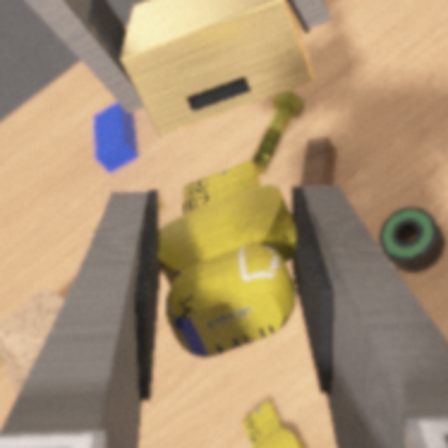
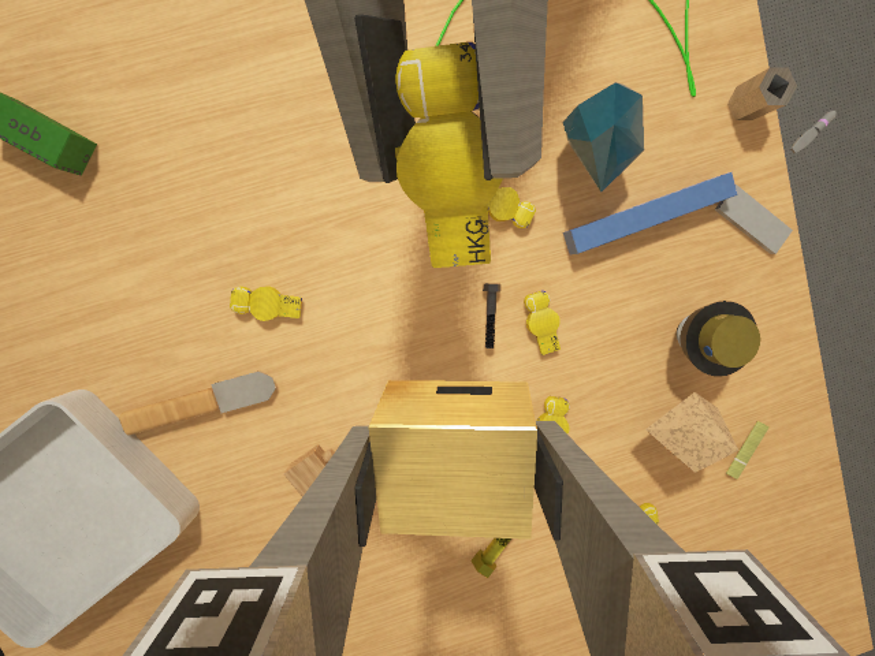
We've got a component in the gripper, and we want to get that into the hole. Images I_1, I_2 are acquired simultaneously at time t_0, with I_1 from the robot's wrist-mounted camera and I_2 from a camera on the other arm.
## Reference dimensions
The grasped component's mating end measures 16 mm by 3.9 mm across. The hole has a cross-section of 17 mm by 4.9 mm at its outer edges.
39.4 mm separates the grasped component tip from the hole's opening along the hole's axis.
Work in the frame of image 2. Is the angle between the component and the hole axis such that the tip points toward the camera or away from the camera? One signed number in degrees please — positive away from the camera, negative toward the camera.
7
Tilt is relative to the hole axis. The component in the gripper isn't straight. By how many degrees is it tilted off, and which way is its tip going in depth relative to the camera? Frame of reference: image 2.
7°, tip away from the camera
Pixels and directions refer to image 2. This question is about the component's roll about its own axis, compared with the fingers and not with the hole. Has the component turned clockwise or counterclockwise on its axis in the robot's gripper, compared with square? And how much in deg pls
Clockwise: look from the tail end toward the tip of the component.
counterclockwise, 21°
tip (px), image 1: (221, 179)
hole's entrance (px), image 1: (218, 94)
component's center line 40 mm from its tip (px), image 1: (229, 287)
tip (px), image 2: (461, 263)
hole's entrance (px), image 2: (464, 390)
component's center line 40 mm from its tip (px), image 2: (444, 97)
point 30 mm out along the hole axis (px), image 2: (462, 296)
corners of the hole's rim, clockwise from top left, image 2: (437, 385), (492, 386), (492, 394), (435, 394)
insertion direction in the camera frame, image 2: [0.03, 0.93, 0.37]
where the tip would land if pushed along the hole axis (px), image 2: (463, 389)
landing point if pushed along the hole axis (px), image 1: (219, 94)
